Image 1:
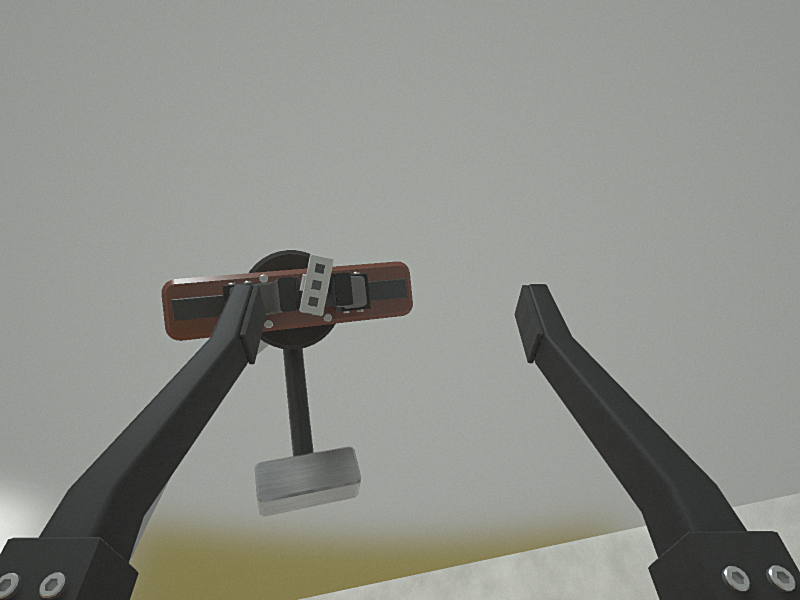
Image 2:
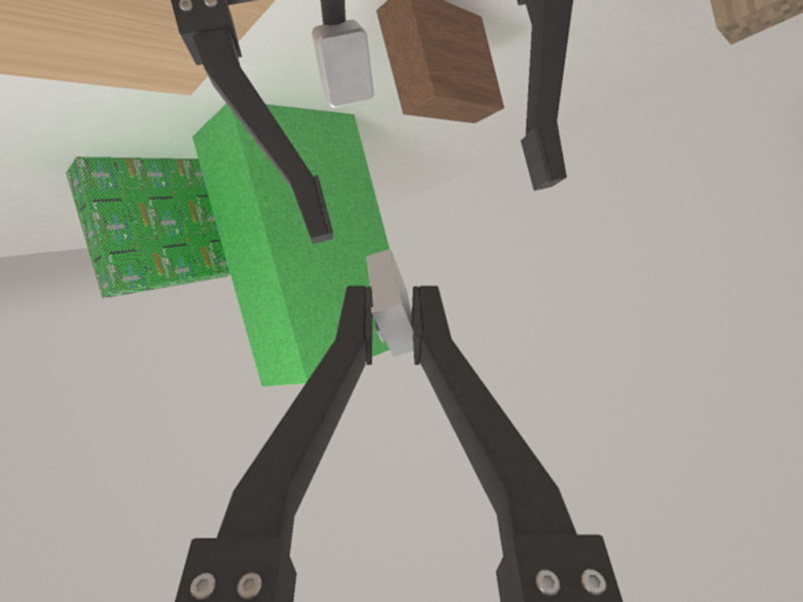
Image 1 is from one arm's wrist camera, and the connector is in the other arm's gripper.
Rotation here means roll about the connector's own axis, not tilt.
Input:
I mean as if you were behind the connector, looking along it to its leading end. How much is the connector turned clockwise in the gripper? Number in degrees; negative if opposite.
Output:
-17
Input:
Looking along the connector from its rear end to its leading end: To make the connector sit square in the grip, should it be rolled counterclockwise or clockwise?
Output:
Clockwise
